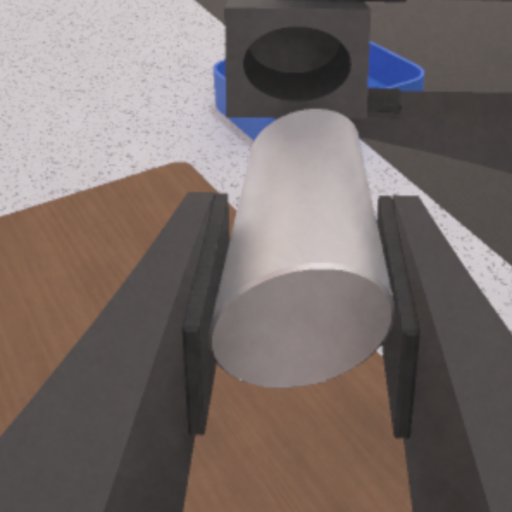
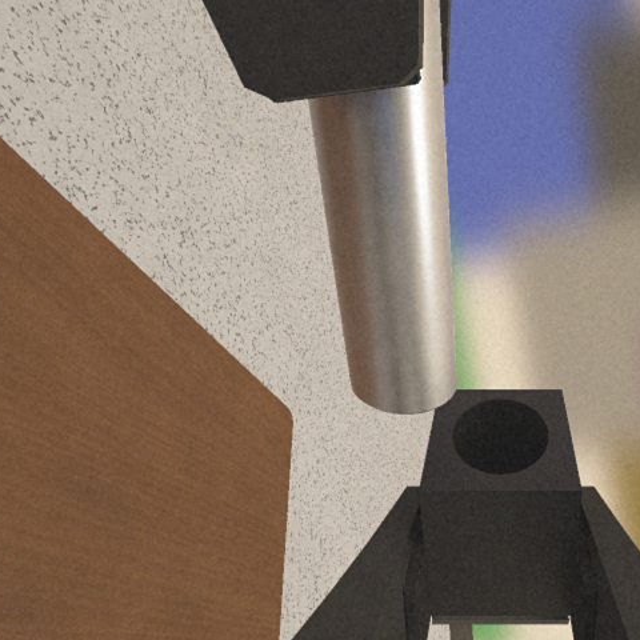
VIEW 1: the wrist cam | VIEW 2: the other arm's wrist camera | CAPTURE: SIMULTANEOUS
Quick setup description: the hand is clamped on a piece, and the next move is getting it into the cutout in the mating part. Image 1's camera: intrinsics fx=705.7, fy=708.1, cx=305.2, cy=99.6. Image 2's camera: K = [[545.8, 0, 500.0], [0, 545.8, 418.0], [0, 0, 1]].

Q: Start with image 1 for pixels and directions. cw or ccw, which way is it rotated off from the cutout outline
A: ccw
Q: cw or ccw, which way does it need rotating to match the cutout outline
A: cw
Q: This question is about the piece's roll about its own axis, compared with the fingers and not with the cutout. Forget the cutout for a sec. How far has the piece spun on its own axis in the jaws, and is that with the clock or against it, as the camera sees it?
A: 21 degrees against the clock
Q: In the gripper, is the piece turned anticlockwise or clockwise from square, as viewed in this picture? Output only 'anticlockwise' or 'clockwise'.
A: anticlockwise
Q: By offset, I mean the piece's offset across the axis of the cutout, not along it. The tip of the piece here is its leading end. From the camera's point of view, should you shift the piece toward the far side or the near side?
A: The near side
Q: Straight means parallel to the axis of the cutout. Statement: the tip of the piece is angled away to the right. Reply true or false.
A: true
